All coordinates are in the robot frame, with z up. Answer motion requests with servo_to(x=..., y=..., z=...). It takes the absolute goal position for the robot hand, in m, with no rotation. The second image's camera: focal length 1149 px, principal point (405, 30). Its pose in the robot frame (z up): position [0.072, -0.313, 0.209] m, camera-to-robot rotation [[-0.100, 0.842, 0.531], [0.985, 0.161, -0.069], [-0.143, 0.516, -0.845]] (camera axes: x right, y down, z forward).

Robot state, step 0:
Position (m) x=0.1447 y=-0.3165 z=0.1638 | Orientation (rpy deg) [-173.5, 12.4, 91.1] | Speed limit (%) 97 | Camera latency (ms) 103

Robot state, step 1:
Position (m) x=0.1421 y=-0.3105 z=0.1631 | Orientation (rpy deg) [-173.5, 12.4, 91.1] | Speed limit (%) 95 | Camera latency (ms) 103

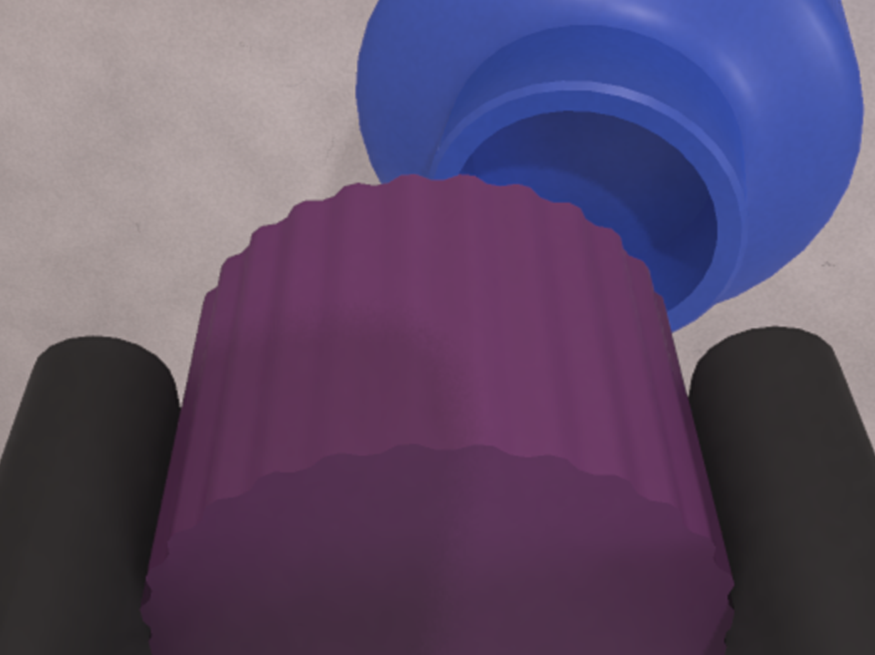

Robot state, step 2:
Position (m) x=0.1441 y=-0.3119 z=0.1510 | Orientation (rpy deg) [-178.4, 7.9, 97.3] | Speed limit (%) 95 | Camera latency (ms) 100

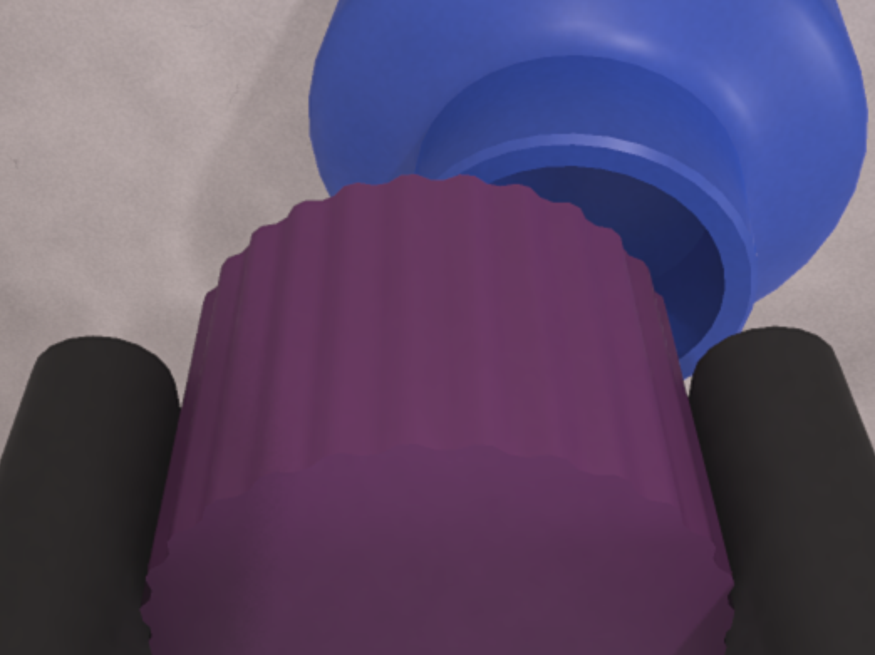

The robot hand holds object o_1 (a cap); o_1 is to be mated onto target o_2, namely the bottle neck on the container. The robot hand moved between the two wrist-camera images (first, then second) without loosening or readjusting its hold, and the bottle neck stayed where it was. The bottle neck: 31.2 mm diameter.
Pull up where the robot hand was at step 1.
x=0.1421 y=-0.3105 z=0.1631
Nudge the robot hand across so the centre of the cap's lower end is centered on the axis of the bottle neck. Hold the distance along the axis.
servo_to(x=0.1423, y=-0.3008, z=0.1510)
